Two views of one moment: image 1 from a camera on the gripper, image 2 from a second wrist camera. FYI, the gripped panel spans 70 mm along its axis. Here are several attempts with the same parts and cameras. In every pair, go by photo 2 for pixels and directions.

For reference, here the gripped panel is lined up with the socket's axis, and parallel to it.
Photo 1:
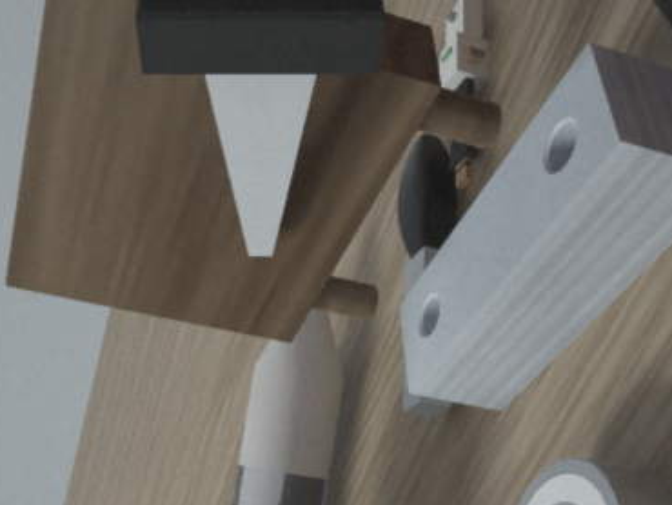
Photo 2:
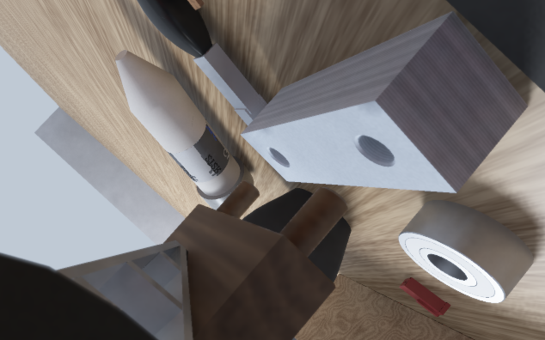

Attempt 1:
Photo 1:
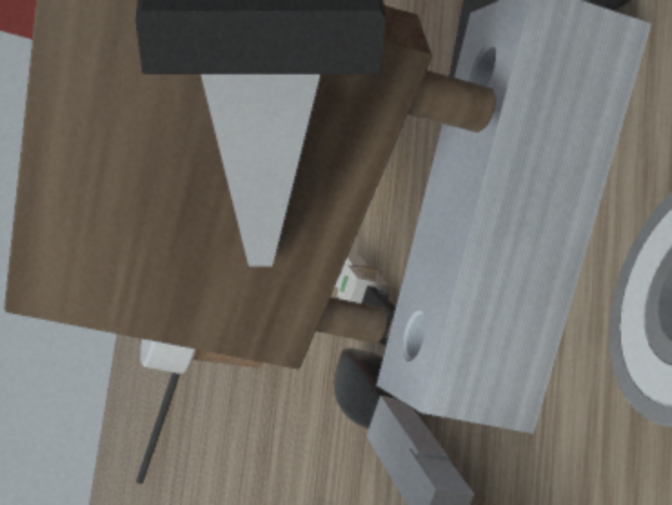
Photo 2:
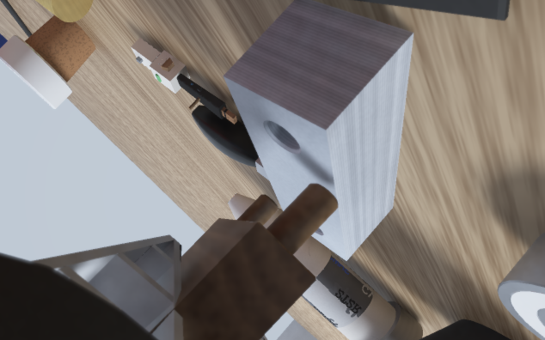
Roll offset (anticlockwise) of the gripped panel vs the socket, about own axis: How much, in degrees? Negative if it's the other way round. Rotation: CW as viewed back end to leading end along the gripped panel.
-34
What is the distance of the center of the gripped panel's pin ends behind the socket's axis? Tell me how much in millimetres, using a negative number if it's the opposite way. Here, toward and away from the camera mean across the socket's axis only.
5
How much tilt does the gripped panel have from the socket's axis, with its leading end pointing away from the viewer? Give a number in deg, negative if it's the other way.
-1
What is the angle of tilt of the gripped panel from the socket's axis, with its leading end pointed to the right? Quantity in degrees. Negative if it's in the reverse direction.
2
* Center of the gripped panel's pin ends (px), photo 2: (292, 198)
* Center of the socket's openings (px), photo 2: (298, 189)
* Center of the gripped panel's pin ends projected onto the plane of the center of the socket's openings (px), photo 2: (296, 193)

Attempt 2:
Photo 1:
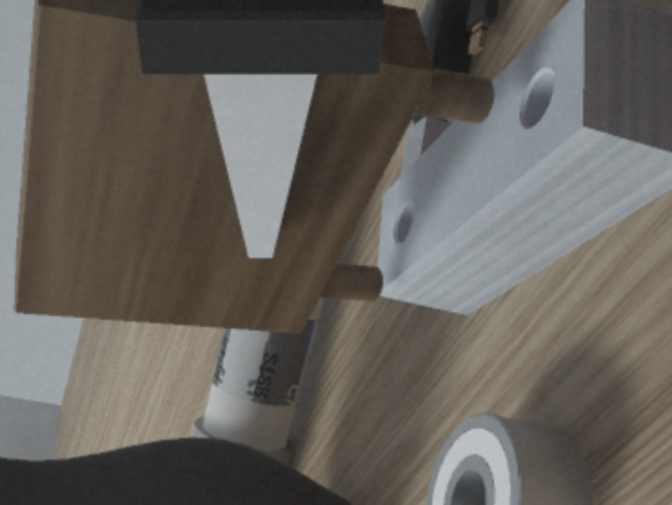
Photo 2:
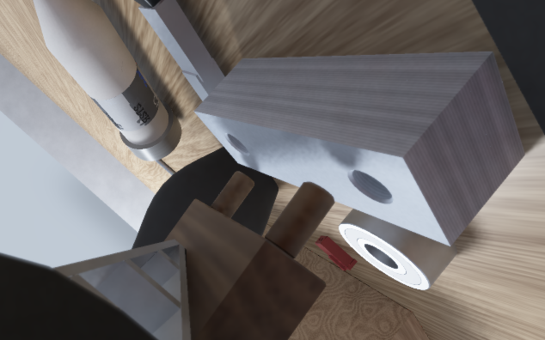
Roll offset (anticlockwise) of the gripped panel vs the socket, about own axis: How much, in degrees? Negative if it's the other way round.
19
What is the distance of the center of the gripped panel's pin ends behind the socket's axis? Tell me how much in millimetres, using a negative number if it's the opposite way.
8
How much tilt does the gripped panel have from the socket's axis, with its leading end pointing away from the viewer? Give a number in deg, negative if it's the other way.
-5
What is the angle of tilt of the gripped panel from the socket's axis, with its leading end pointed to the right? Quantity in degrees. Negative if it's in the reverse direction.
-6
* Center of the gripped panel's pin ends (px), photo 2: (275, 182)
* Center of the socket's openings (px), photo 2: (289, 161)
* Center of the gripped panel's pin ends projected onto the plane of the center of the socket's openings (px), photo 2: (285, 170)

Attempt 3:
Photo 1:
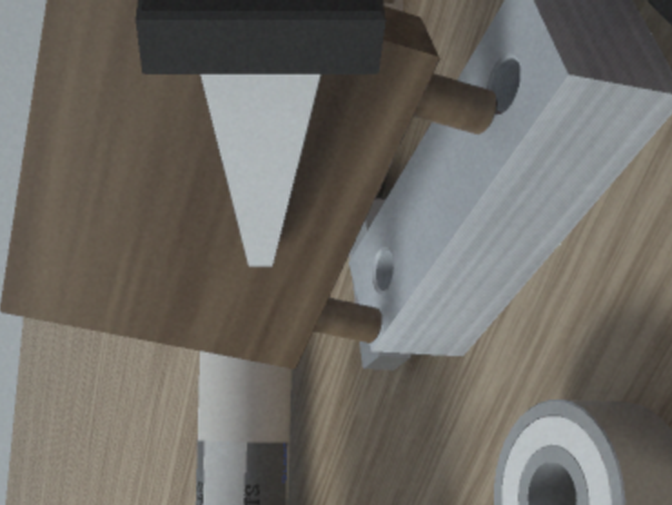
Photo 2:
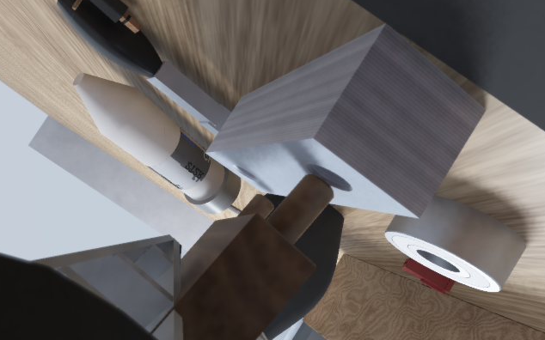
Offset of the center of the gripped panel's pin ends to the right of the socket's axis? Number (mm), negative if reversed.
4
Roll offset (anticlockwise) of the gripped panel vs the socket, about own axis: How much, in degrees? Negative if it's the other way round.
12
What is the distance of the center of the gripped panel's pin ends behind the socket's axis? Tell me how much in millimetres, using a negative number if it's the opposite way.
6
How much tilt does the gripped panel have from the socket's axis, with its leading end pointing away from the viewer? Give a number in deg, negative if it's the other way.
4
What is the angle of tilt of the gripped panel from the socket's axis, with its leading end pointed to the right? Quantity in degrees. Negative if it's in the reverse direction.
8
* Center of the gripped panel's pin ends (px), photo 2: (287, 193)
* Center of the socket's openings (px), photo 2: (277, 175)
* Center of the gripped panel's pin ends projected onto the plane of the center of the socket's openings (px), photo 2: (290, 188)

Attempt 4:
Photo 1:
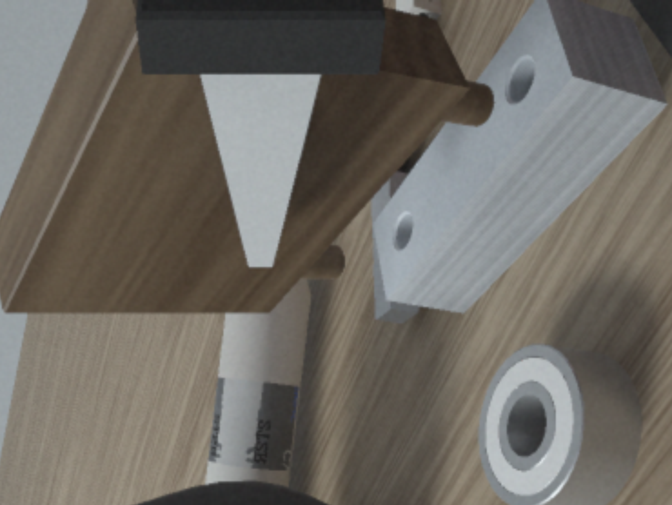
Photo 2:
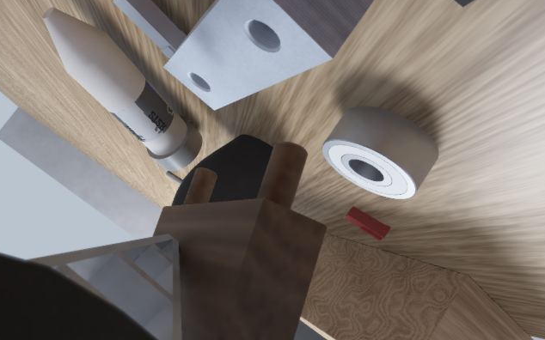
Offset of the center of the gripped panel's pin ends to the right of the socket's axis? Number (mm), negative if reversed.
19
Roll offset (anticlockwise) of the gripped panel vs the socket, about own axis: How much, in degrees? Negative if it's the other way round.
0
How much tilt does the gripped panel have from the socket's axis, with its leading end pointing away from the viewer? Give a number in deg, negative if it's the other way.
4
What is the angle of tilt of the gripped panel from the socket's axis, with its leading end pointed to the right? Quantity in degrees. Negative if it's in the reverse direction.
-16
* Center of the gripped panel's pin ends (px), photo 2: (240, 161)
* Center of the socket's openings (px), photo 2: (224, 64)
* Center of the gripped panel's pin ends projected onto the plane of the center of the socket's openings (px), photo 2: (282, 103)

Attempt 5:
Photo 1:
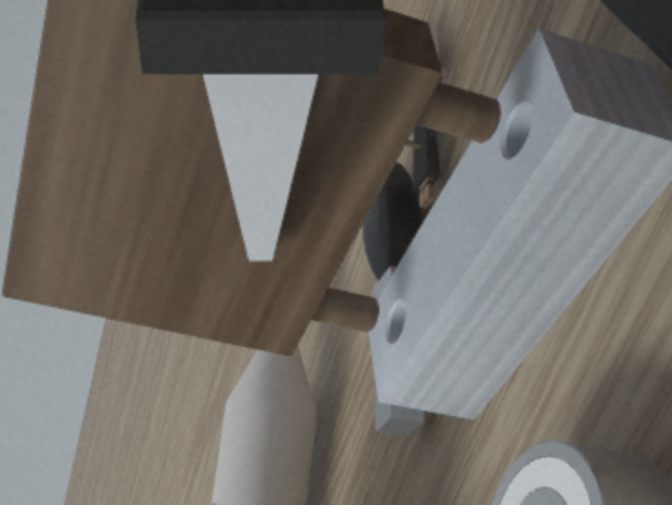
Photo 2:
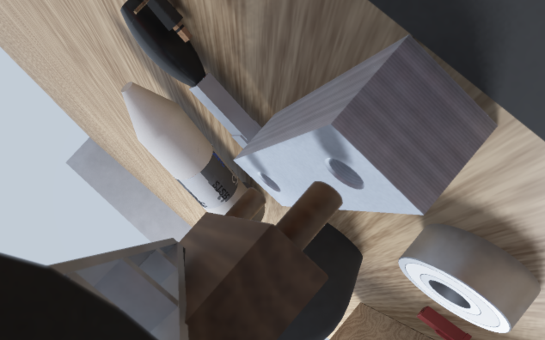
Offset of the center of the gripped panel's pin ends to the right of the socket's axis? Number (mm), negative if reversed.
0
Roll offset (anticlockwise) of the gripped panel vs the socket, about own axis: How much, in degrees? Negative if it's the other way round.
0
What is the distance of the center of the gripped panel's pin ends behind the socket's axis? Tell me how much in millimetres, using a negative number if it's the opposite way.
0
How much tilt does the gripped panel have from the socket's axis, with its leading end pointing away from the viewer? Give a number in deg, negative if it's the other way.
0
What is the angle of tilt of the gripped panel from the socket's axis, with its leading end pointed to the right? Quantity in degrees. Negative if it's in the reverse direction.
0
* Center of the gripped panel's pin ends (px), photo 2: (286, 192)
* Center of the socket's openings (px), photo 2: (298, 178)
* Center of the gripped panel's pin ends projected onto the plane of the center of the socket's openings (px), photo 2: (298, 178)
